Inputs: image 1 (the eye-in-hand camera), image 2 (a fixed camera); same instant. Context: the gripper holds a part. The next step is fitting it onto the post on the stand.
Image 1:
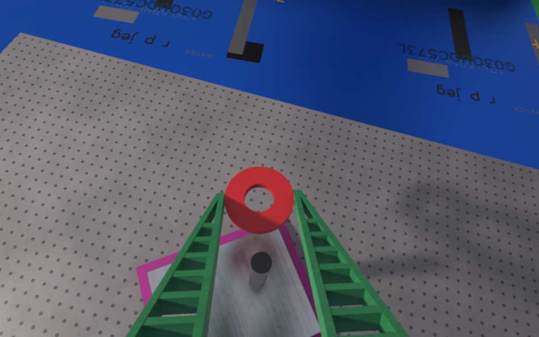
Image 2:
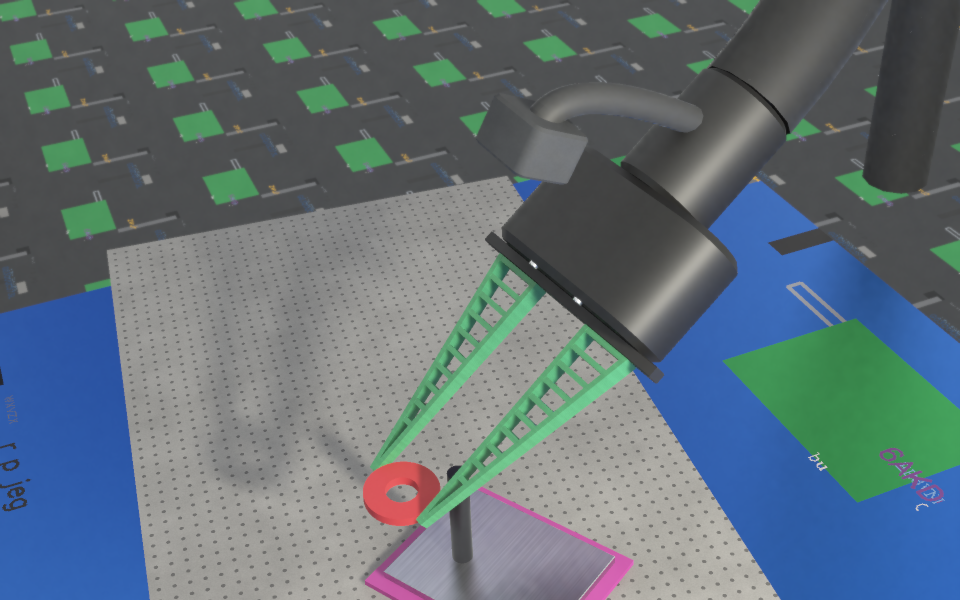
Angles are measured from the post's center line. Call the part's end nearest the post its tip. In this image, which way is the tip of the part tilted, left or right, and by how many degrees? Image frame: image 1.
Right, 3.4 degrees

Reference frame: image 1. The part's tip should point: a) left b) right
a

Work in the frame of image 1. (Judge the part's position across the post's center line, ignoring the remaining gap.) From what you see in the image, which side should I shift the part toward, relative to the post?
The right

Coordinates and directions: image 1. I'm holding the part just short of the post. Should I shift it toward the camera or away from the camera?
I should shift it toward the camera.

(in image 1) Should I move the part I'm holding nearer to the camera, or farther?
I should move it nearer.

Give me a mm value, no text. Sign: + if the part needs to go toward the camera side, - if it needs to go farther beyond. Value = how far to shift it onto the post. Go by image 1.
32.1
